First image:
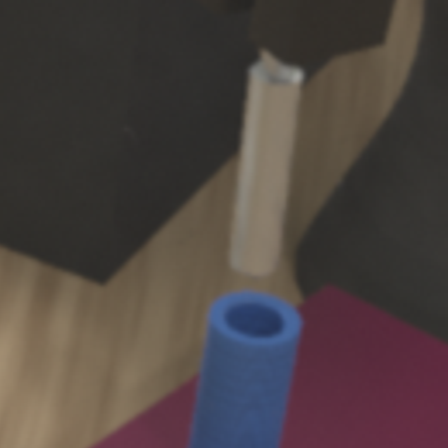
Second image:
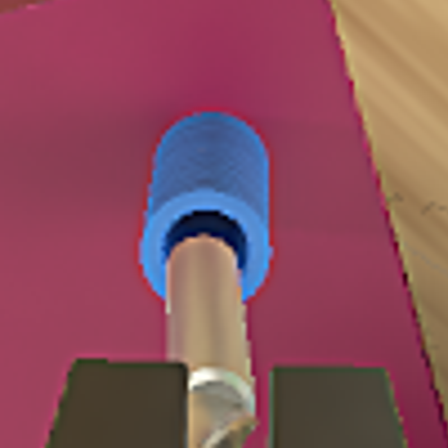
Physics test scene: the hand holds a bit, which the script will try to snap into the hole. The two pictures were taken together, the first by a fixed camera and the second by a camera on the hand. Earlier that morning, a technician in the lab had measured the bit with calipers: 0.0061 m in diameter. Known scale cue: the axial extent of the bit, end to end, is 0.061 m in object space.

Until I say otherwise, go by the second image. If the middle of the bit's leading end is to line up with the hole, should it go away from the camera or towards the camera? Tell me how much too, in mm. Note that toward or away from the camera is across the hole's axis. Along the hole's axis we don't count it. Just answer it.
1.8 mm away
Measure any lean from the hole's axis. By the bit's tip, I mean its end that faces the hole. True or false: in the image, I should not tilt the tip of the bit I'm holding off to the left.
True
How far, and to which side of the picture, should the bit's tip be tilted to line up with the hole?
3° to the right
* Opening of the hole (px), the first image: (255, 318)
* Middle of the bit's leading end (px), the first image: (253, 266)
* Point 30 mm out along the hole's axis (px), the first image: (289, 113)
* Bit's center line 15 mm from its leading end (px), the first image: (265, 160)
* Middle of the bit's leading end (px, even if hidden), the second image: (202, 267)
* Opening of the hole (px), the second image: (205, 252)
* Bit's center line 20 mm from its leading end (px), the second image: (209, 367)
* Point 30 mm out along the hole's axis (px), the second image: (195, 399)
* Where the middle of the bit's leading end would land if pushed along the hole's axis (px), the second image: (204, 232)
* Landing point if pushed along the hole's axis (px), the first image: (243, 322)
